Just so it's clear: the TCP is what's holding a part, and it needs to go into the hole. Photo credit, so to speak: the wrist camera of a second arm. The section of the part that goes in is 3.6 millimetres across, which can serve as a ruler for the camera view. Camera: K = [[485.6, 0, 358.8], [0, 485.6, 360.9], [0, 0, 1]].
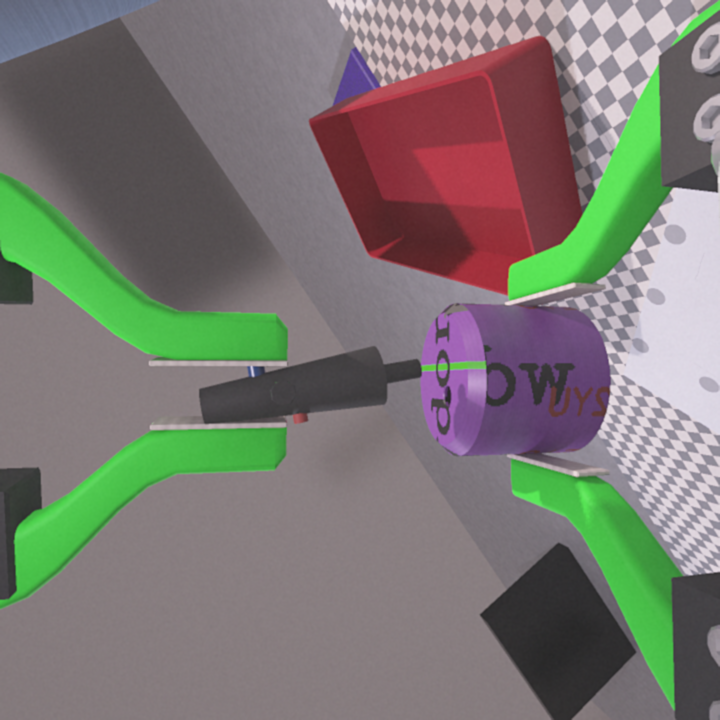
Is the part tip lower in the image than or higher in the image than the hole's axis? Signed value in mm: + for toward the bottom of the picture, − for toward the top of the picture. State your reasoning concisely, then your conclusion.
Tip at [418, 368], hole at [447, 395]
Gap along the axis ≈ 7.7 mm
Pushed straight in, it lands at [458, 368]
Its miss has a component of 27.6 px toward the top of the picture
Scale that way ≈ 5.24 px/mm
Offset = 27.6 / 5.24 = 5.3 mm
So: -5.3

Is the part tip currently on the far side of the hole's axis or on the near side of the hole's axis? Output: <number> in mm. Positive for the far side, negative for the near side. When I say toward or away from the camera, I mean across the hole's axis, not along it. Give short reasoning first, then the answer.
Tip at [418, 368], hole at [447, 395]
Gap along the axis ≈ 7.7 mm
Pushed straight in, it lands at [458, 368]
Its miss has a component of 11.4 px to the near side
Scale that way ≈ 2.02 px/mm
Offset = 11.4 / 2.02 = 5.6 mm
So: -5.6

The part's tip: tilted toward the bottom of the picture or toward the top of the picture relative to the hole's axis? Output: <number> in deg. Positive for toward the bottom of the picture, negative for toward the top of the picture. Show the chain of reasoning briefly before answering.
Tip at [418, 368]
30 mm back along its center line: [252, 397]
If it were straight, that would be at [250, 367]
The difference has a component of 30.2 px toward the bottom of the picture
At about 5.89 px/mm, that's 30.2 / 5.89 = 5.1 mm
Its tail end leans asin(5.1 / 30) = 10° that way, so its tip points toward the top of the picture
So: -10

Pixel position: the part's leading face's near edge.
[422, 367]

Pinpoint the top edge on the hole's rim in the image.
[447, 385]

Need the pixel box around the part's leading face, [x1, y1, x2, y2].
[415, 358, 422, 377]

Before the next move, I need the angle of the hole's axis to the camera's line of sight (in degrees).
68

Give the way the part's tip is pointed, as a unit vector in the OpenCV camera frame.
[0.96, -0.16, 0.21]
